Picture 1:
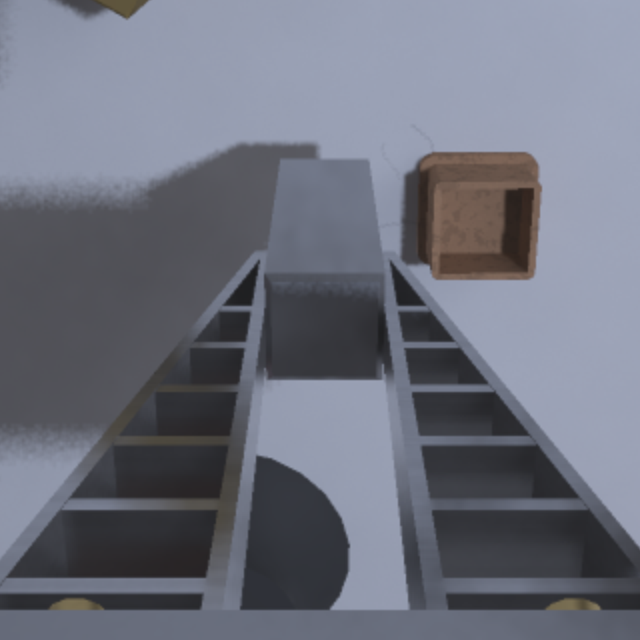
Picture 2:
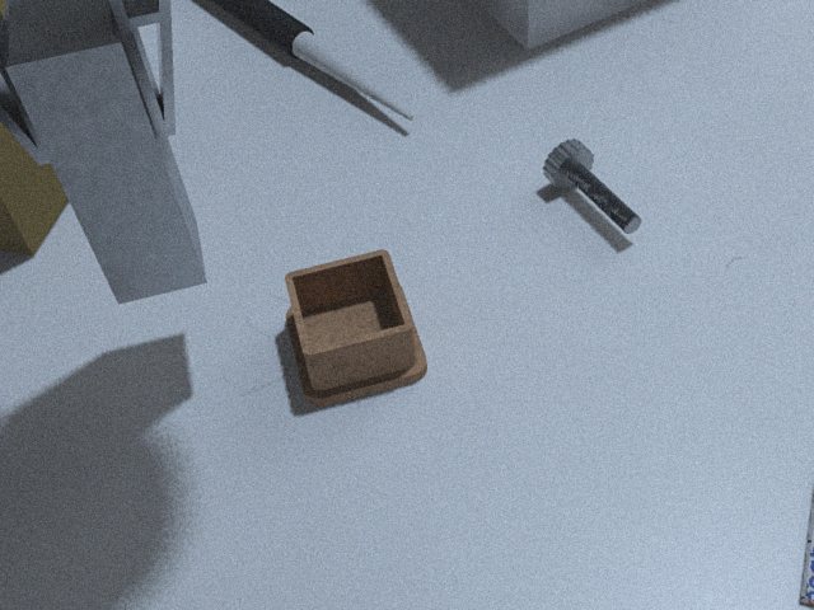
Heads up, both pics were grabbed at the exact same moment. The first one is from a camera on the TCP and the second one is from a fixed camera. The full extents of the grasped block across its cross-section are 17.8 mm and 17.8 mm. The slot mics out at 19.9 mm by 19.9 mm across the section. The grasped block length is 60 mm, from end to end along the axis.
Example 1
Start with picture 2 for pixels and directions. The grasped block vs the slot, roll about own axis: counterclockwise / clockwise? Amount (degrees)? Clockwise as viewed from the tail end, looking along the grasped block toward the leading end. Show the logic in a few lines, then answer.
Across its leading end, its midline runs from [121, 273] to [198, 255]
Matched to the slot, that would run from [121, 273] to [198, 255]
So it's rolled about 0°
Final answer: 0°
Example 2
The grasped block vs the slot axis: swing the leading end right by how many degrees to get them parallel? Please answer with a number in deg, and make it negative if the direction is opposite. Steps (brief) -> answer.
Leading end at [159, 264]
50 mm back along its center line: [79, 67]
If it were straight, that would be at [79, 67]
The difference has a component of 0.0 px right
At about 6.19 px/mm, that's 0.0 / 6.19 = 0.0 mm
Its tail end leans asin(0.0 / 50) = 0° that way
Final answer: 0
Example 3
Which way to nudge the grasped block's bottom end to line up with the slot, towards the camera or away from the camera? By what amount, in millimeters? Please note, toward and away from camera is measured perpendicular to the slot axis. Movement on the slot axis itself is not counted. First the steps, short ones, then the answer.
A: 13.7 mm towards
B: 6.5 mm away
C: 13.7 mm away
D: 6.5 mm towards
Picture 2: leading end at [159, 264], slot at [347, 300]
Picture 1: leading end at [324, 199], slot at [485, 231]
Let g be the gap along the axis, d the offset away from picture 2's camera, and s the offset to the right in picture 2
s ≈ -34.6 mm
In picture 2 it looks 14.4 mm out along the axis: 0.64 g + 0.76 d + 0.1 s = 14.4
In picture 1 it looks -18.6 mm out along the axis: 0.39 g - 0.86 d + 0.33 s = -18.6
Solving: g = 11.7 mm, d = 13.7 mm
Final answer: A
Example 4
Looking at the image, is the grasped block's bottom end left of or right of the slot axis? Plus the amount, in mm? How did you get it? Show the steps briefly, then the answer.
Leading end at [159, 264], slot at [347, 300]
Gap along the axis ≈ 11.6 mm
Pushed straight in, it lands at [174, 300]
Its miss has a component of 165.5 px left
Scale that way ≈ 4.79 px/mm
Offset = 165.5 / 4.79 = 34.6 mm
Final answer: left, 34.6 mm
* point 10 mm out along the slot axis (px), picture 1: [492, 248]
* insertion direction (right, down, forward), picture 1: [0.00, -0.37, 0.93]
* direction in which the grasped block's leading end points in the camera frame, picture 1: [0.00, -0.37, 0.93]
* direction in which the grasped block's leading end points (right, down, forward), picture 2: [0.08, 0.62, 0.78]
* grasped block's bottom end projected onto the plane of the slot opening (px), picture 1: [324, 181]
